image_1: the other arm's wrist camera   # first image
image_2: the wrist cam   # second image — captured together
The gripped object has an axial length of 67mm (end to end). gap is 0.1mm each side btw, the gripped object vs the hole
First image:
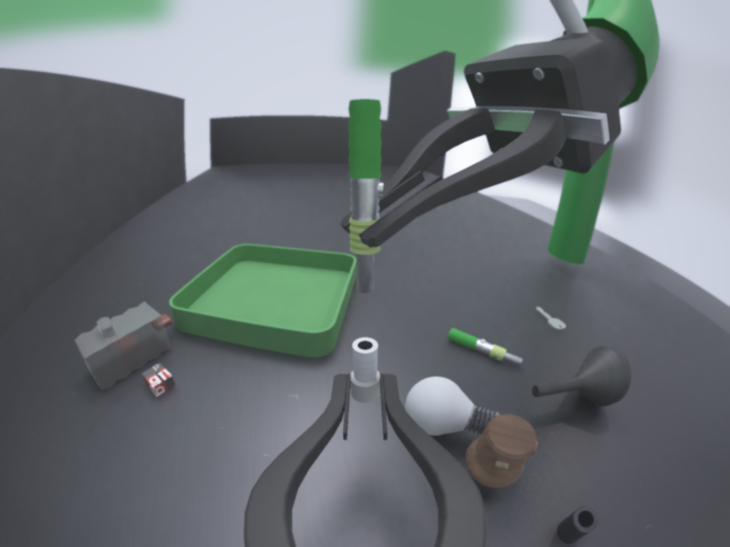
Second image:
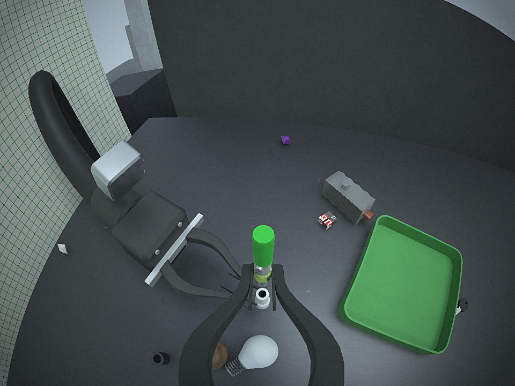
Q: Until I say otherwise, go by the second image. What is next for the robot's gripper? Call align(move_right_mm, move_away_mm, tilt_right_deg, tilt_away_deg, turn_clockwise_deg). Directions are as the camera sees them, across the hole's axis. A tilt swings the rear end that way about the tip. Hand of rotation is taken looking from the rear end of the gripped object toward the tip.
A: align(-0.1, 0.0, 0, 0, 0)
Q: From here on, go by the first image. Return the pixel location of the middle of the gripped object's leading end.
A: (365, 289)
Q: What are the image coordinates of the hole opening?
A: (365, 345)
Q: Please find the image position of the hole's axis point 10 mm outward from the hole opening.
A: (365, 325)
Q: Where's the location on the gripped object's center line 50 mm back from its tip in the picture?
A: (364, 151)
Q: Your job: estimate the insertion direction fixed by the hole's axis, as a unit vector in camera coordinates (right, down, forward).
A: [0.00, 0.91, 0.42]
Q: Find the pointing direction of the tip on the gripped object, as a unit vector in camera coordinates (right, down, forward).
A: [0.00, 0.91, 0.42]
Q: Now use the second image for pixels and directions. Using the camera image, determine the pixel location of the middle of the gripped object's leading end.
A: (262, 283)
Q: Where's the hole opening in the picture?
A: (262, 293)
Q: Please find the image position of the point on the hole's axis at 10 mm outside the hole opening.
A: (262, 290)
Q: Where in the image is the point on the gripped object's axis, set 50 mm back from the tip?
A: (263, 251)
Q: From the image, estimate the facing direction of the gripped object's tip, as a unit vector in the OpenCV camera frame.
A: [0.01, 0.68, 0.73]
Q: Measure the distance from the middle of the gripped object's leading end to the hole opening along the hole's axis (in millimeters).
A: 26 mm
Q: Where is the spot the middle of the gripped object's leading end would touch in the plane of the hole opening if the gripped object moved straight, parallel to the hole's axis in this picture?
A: (262, 293)
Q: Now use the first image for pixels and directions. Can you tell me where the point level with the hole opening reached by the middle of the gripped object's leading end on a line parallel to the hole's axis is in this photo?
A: (365, 345)
